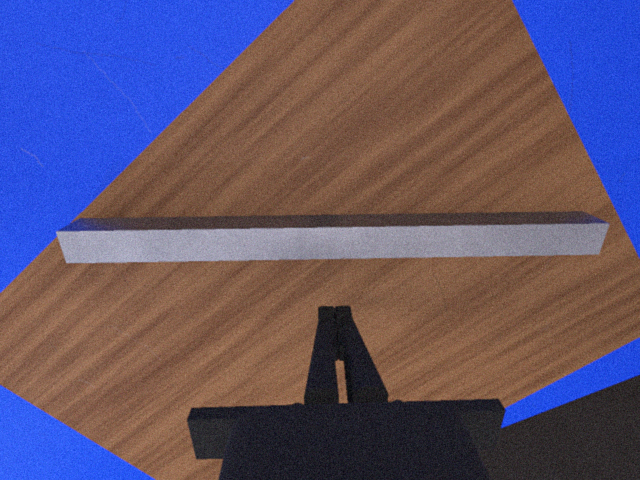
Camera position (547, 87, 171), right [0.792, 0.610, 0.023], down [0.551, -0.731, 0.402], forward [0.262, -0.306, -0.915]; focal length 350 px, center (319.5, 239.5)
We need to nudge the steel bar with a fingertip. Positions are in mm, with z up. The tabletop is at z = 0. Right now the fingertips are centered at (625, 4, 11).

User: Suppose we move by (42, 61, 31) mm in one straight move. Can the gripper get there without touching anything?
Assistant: Yes

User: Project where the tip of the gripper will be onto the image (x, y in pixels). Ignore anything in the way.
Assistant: (497, 308)
